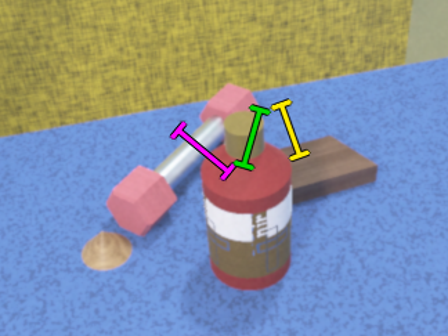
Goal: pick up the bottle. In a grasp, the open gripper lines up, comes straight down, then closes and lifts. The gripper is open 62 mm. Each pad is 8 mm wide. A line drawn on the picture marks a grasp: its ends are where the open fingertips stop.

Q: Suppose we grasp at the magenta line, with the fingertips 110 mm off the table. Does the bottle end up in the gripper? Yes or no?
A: No
